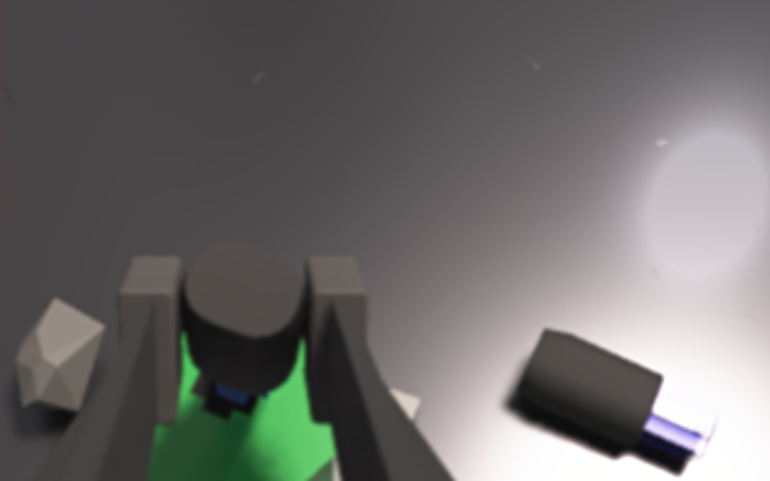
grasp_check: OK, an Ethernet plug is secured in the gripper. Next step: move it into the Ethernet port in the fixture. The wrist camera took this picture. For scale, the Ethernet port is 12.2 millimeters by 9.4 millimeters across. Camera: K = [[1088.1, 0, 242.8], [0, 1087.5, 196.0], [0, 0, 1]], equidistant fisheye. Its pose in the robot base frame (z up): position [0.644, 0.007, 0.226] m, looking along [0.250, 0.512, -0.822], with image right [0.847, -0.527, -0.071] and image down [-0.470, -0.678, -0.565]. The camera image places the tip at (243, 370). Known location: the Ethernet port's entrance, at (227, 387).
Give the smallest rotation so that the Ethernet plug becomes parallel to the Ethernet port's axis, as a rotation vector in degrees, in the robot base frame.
[-11, 2, 0]
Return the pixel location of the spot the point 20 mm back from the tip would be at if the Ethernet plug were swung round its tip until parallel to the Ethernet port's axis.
(234, 315)
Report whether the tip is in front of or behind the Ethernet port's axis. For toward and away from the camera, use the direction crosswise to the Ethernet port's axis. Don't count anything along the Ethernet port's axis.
In front
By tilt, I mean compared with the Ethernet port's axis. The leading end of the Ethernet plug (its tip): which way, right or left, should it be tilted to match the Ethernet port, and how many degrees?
Right, 2.1°
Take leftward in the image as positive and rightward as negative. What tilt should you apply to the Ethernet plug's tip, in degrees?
-2.1°
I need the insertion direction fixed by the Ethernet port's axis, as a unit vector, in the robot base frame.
[0.00, 0.00, -1.00]
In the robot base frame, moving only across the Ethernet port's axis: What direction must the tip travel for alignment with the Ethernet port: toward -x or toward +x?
-x
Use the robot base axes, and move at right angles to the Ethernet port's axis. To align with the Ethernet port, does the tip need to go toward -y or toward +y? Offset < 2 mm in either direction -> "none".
+y
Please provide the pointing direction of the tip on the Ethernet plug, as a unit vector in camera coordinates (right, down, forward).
[0.00, 0.40, 0.92]
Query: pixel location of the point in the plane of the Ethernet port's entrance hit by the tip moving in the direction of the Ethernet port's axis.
(246, 391)
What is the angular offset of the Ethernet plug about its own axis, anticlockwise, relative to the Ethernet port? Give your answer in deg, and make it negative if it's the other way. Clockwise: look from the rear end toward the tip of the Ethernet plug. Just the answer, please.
1.7
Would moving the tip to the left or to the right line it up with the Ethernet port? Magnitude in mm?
3.2 mm left
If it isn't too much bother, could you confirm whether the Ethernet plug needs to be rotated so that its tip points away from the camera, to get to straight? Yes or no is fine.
No
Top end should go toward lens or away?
away
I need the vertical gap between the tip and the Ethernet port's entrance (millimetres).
8.7
